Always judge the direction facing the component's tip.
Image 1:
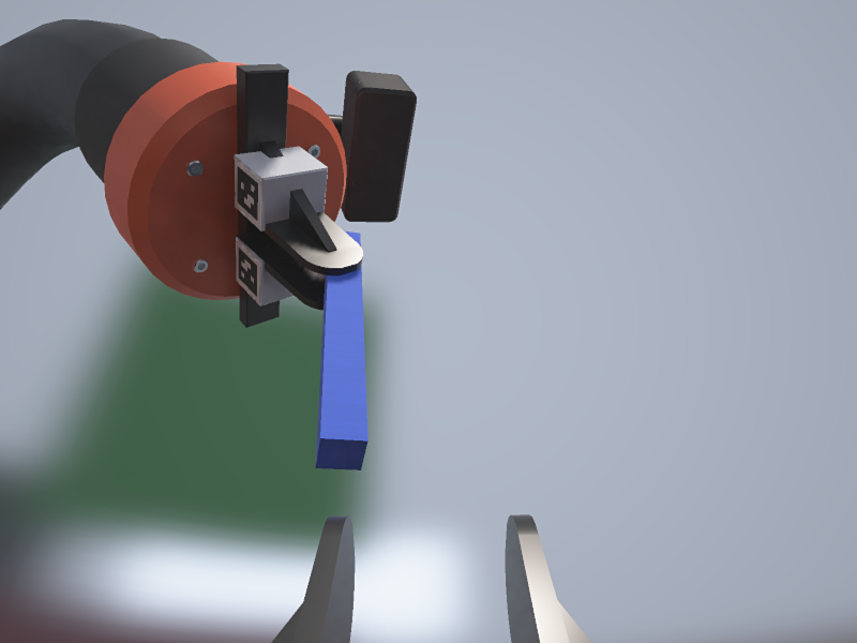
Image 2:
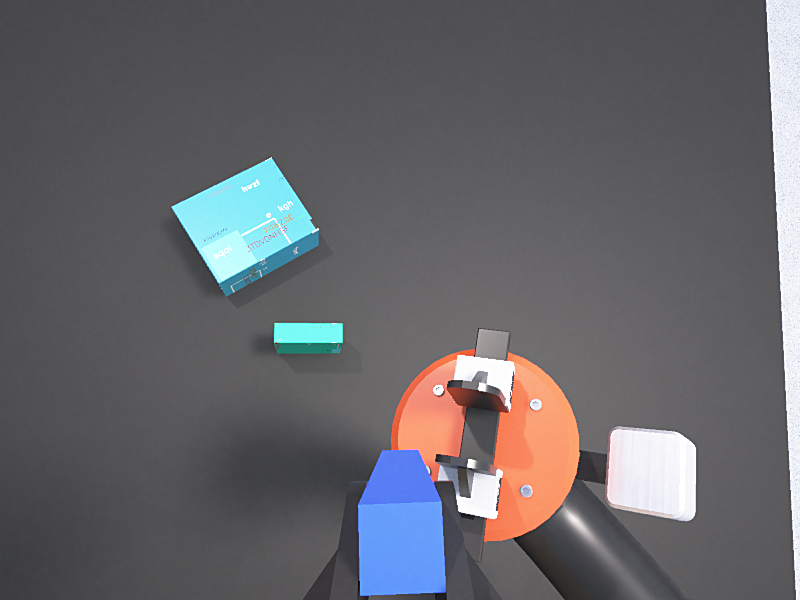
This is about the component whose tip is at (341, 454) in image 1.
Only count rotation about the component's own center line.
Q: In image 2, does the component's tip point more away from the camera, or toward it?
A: away
